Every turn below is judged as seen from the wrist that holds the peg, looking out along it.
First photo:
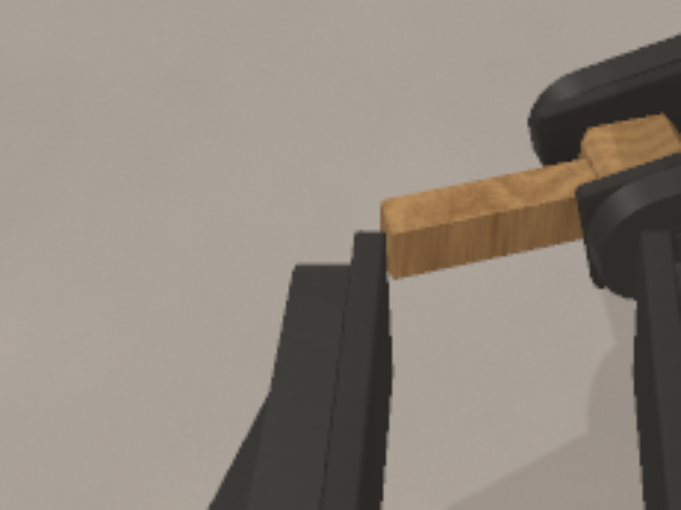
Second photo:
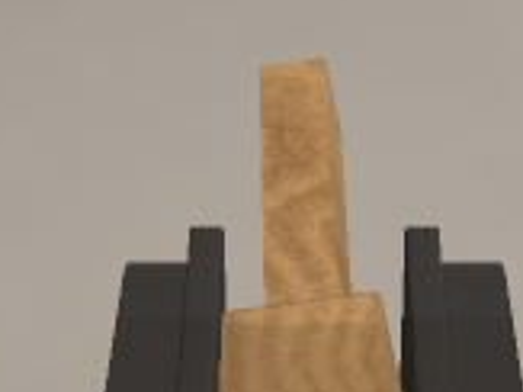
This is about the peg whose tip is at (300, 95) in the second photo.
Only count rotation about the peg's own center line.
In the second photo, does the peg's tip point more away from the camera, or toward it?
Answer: Away

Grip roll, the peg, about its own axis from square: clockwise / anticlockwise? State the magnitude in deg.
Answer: Anticlockwise, 10°
